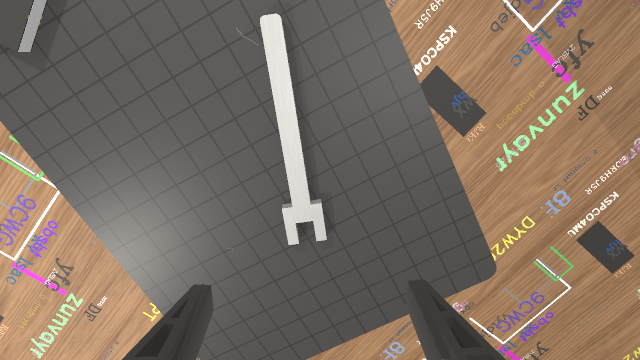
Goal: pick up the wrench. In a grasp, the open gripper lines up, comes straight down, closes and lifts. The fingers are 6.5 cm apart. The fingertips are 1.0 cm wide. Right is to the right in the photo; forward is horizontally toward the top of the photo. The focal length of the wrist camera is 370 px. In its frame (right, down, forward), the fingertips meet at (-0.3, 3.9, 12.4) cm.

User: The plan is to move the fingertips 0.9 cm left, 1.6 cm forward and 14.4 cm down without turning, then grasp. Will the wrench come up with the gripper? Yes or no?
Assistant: Yes

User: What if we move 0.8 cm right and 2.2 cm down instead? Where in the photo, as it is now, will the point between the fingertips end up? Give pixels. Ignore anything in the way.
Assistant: (330, 259)

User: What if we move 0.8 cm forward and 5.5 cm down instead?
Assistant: (309, 206)

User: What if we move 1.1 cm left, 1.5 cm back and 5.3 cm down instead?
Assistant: (286, 253)

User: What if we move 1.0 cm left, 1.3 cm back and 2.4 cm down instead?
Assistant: (286, 286)

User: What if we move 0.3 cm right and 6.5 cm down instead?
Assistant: (315, 213)

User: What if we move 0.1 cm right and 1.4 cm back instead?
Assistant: (314, 328)
